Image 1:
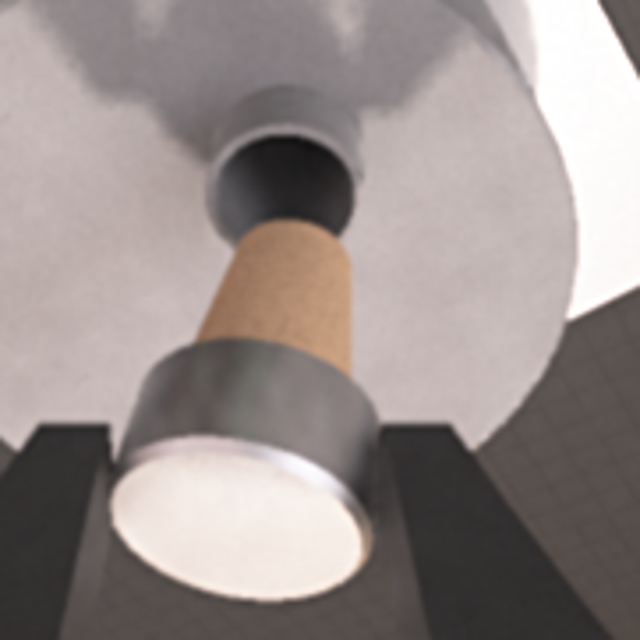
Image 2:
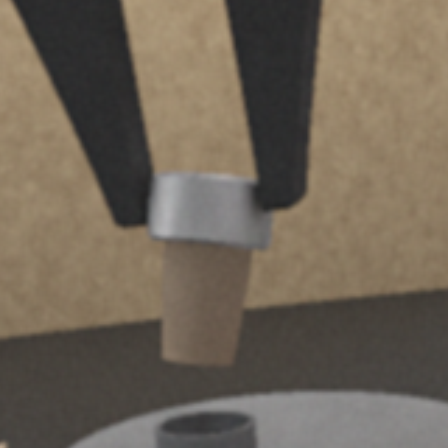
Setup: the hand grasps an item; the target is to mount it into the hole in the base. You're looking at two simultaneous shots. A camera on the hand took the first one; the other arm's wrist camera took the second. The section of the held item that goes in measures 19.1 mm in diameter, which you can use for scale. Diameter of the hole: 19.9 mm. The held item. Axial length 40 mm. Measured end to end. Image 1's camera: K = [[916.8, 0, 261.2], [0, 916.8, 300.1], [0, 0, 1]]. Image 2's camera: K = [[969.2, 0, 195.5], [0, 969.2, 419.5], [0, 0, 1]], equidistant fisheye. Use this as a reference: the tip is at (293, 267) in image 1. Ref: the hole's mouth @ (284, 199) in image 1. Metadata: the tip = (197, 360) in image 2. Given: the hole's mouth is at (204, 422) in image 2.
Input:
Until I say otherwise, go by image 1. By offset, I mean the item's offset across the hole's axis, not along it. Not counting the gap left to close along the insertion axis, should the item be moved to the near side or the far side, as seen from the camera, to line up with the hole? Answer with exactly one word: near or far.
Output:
near

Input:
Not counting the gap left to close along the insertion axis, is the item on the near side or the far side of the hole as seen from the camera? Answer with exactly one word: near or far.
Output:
far

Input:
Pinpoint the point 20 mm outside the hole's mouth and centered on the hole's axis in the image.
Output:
(281, 278)

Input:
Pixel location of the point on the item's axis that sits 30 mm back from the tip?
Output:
(252, 452)

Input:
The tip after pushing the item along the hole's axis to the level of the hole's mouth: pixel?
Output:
(294, 215)

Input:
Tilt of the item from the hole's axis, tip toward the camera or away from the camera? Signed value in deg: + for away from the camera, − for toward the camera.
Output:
-8

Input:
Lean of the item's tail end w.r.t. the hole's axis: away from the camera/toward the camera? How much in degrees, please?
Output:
Away, 8 deg

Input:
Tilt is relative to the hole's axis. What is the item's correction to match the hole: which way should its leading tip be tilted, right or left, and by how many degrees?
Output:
Left, 7 degrees

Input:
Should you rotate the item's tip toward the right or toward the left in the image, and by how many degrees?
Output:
Toward the left, 7°

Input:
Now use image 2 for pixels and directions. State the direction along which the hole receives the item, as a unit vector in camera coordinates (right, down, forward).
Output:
[0.09, 0.96, 0.26]

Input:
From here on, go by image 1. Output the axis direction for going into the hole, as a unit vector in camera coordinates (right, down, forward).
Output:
[0.04, -0.57, 0.82]

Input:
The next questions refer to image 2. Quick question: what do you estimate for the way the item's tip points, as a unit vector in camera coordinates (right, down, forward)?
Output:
[-0.09, 0.98, 0.18]

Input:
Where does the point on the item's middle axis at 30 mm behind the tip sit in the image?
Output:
(210, 223)

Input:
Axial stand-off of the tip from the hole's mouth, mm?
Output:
13.5 mm

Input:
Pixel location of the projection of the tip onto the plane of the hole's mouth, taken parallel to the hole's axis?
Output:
(203, 419)

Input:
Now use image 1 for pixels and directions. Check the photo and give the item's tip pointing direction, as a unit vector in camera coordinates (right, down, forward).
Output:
[0.17, -0.68, 0.72]

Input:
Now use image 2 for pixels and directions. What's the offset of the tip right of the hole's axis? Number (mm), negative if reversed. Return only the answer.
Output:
-0.2
